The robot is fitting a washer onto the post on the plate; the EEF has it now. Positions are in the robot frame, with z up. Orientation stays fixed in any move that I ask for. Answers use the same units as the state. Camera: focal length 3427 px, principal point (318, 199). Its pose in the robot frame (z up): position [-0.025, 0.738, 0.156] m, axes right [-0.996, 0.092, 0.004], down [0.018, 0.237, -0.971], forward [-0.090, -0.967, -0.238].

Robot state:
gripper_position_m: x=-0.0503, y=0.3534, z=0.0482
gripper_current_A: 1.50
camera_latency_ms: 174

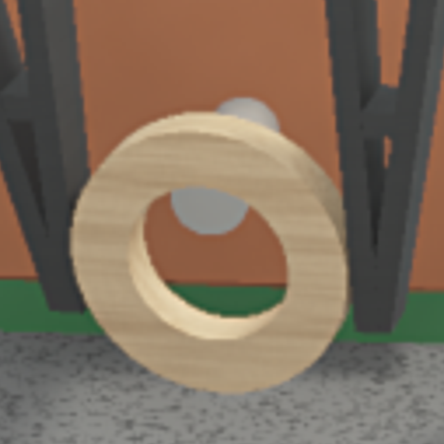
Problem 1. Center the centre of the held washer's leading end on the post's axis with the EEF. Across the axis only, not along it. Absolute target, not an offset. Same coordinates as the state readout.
x=-0.0451, y=0.3524, z=0.0463
